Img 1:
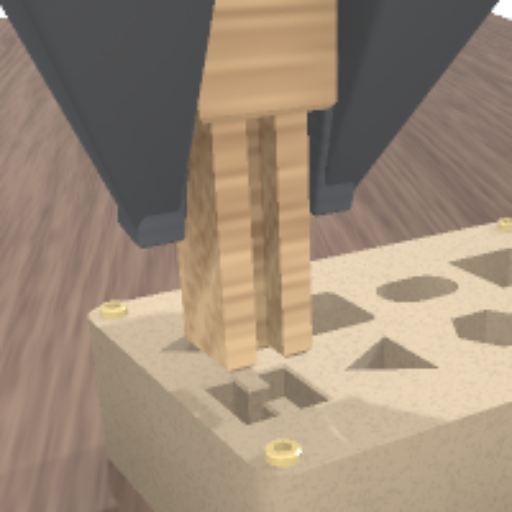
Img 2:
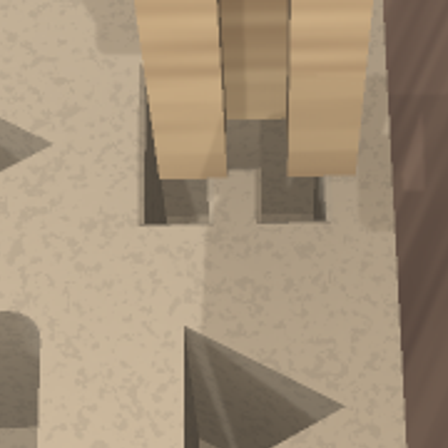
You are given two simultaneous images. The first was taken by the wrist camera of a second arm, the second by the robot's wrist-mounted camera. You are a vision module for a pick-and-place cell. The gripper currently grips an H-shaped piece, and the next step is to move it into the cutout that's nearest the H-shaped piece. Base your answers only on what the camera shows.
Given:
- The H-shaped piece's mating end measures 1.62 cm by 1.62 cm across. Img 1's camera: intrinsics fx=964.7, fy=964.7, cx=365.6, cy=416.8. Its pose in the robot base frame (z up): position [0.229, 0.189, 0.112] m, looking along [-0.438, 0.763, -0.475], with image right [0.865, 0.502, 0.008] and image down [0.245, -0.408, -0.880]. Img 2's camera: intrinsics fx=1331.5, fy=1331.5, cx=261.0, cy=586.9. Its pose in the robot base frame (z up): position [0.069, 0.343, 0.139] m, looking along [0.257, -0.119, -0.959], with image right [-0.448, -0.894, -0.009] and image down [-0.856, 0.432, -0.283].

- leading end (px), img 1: (248, 348)
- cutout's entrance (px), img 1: (266, 392)
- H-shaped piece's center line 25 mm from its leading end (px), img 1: (240, 208)
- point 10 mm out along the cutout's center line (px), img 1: (264, 341)
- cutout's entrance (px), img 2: (233, 140)
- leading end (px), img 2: (256, 101)
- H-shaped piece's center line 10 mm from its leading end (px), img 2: (254, 21)
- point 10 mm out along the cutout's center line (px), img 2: (230, 68)
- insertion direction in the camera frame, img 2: [0.01, 0.28, 0.96]
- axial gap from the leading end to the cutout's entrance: 8.3 mm
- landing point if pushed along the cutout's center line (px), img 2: (257, 159)
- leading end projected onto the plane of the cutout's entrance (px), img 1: (250, 391)

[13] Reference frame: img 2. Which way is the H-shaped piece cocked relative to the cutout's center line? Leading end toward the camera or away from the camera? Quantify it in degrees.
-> 0.0°

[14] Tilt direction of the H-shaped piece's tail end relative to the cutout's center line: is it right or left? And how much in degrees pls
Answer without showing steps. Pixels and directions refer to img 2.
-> 0.0°

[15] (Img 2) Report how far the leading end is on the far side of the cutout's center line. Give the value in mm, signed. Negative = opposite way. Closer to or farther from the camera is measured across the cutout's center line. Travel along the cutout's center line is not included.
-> -2.1

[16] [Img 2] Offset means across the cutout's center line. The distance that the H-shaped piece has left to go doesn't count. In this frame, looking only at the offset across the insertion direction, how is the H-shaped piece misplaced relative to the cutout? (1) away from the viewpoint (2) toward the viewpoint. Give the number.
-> 2
